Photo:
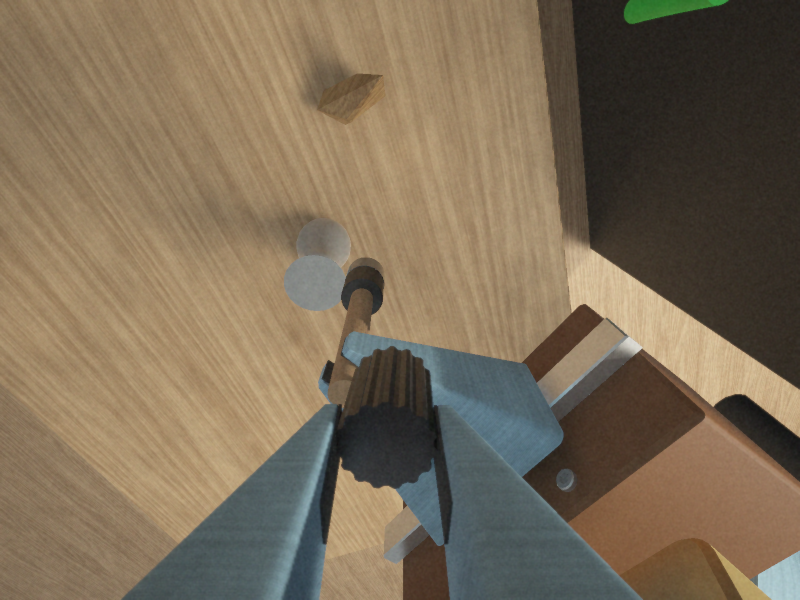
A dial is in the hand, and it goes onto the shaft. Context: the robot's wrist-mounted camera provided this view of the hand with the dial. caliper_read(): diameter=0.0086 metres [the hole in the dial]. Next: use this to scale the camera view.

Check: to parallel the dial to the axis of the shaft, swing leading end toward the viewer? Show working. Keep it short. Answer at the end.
If it were straight, the dial would be seen about 36° from end-on
It's seen about 30° from end-on
Its back end leans 36 - 30 = 6° toward the viewer, so its leading end points away from the viewer
=> yes
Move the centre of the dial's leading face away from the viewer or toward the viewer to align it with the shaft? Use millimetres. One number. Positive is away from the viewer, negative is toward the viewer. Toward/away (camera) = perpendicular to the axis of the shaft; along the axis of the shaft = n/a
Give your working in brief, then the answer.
Leading end at (392, 382), shaft at (345, 394)
Gap along the axis ≈ 4.4 mm
Pushed straight on, it lands at (392, 370)
Its miss has a component of 27.3 px toward the viewer
Scale that way ≈ 3.53 px/mm
Offset = 27.3 / 3.53 = 7.7 mm
=> 7.7
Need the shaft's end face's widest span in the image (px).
35 px
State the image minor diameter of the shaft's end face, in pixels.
28 px
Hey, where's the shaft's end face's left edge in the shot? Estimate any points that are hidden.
(327, 393)
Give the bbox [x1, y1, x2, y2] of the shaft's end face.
[327, 380, 362, 408]
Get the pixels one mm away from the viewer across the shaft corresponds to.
3.4
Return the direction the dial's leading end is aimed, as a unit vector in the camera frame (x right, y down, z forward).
[0.03, -0.30, 0.95]
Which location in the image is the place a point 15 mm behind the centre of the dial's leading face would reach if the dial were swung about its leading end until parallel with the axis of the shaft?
(392, 431)
